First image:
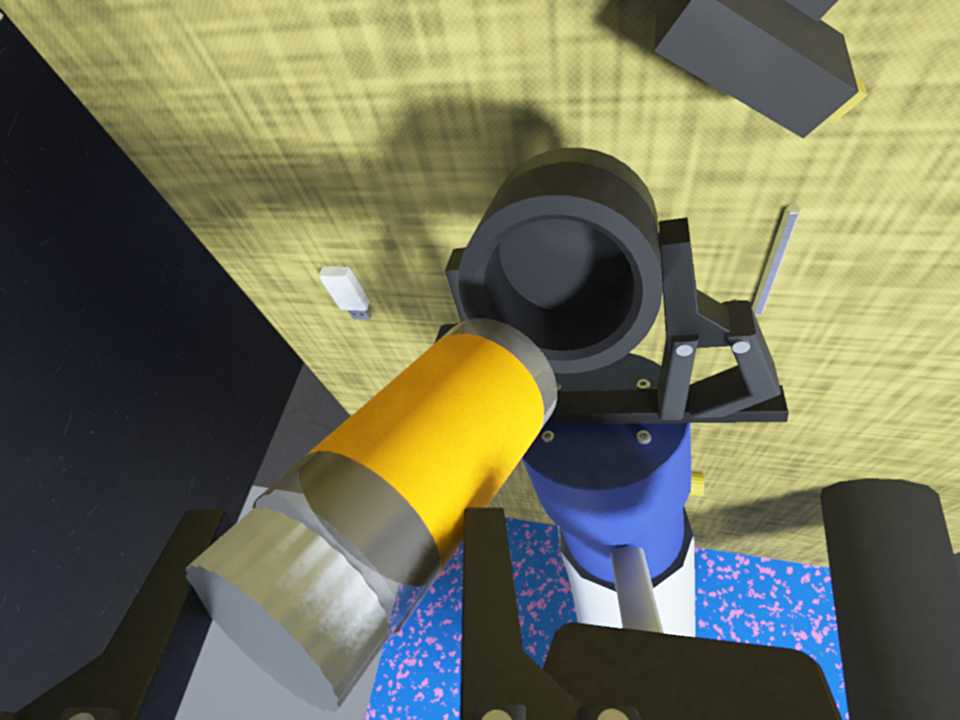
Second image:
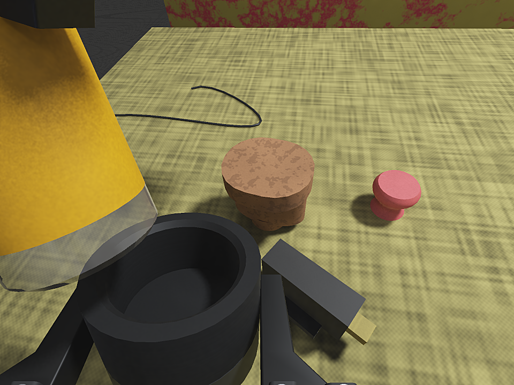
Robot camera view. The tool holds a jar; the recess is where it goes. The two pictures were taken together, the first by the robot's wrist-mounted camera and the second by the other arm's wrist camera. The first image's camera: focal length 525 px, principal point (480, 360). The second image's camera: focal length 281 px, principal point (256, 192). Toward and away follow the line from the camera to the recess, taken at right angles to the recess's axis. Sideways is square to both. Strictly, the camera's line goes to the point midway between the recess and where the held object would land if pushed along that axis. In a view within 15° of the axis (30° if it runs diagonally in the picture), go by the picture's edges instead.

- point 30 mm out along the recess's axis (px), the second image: (160, 171)
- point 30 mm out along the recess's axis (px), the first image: (539, 364)
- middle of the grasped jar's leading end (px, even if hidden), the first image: (500, 372)
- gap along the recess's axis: 16 mm
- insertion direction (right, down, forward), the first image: [0.23, -0.60, 0.76]
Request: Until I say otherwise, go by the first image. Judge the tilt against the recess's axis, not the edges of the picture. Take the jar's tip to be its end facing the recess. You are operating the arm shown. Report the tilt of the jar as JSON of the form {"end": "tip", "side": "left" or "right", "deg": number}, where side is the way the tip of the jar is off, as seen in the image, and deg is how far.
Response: {"end": "tip", "side": "right", "deg": 16.8}
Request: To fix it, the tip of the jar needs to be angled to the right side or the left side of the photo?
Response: It needs to be angled to the left side.
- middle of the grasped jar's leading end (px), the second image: (91, 246)
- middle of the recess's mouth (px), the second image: (175, 260)
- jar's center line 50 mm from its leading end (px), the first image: (378, 507)
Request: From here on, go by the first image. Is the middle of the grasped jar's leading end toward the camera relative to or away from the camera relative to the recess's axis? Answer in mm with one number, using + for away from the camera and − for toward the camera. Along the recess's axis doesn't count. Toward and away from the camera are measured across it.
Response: 17
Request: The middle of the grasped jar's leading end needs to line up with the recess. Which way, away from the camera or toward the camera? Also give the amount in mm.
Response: toward, 17 mm
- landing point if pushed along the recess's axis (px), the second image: (107, 292)
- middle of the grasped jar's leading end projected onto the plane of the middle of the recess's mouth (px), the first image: (511, 337)
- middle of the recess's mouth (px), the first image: (555, 294)
